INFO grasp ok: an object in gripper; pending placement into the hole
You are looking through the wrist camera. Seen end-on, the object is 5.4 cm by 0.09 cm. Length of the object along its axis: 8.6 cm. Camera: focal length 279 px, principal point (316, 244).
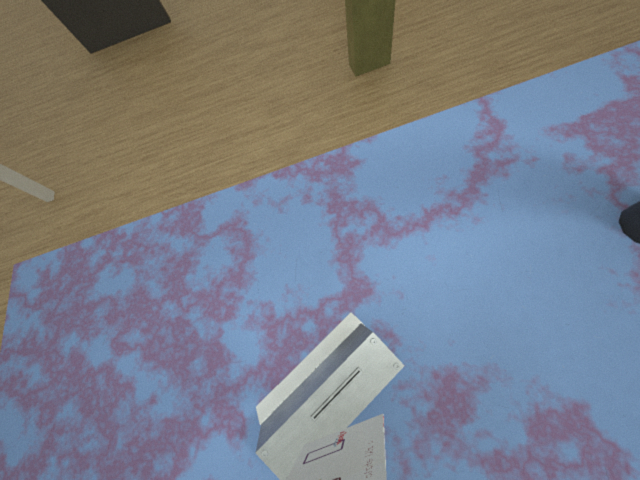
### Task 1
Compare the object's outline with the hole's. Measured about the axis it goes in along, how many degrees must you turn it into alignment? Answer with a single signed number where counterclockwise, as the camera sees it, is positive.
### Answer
+19 degrees
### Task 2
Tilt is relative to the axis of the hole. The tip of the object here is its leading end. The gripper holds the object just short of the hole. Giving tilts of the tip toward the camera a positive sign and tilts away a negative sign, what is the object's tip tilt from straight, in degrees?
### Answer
-12°
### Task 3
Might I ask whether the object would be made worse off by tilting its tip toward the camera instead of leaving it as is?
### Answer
No
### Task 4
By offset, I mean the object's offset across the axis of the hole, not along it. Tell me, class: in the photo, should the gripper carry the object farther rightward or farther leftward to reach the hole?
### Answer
It should carry it farther rightward.
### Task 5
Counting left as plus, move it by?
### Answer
-4.1 mm
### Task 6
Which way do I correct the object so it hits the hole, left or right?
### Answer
right
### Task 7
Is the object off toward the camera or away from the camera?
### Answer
toward the camera
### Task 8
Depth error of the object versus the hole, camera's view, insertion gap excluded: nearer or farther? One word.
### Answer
nearer
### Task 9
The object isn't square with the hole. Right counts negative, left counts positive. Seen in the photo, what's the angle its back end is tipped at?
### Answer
14°
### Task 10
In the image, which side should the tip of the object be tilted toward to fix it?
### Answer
Left
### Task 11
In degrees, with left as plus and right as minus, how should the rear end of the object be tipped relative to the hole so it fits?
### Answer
-14°
